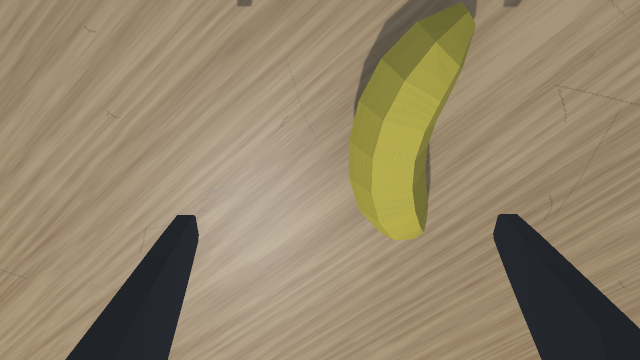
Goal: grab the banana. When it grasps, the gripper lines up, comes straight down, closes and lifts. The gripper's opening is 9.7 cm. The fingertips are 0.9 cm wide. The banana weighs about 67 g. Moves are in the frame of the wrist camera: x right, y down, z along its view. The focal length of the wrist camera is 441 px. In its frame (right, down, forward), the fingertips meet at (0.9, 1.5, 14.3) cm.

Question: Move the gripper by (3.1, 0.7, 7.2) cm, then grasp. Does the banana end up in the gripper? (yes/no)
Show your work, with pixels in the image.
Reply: Open fingertips: (301, 223) and (499, 223)
Their height above the table: 1.7 cm
Way in: clear.
The fingers overlap it by 1.0 cm from their tips.
They meet a corner or a slope.
That's too steep for friction to hold.
Answer: no
